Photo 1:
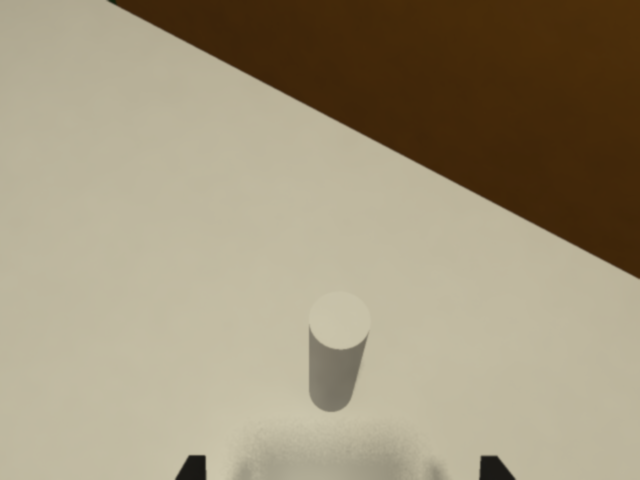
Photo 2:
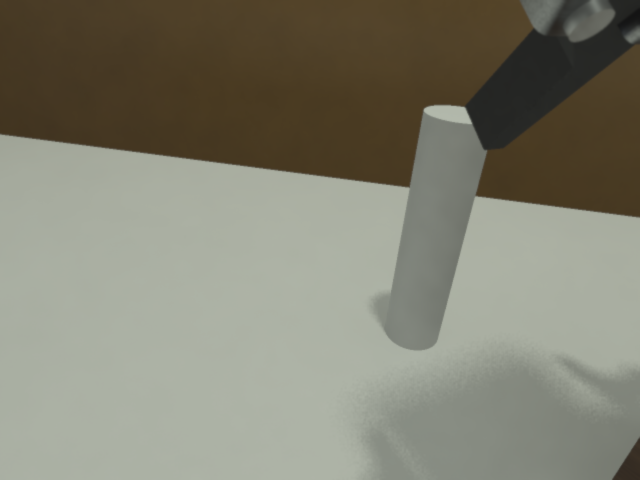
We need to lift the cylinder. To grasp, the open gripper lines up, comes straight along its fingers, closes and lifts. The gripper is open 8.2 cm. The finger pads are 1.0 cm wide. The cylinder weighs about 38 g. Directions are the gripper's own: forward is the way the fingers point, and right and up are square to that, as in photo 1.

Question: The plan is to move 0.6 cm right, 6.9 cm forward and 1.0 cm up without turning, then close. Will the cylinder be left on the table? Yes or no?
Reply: No

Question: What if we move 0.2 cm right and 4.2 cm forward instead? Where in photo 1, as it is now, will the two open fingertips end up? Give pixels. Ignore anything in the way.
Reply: [234, 404] and [449, 405]

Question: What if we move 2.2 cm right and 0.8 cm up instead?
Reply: [281, 444] and [555, 445]
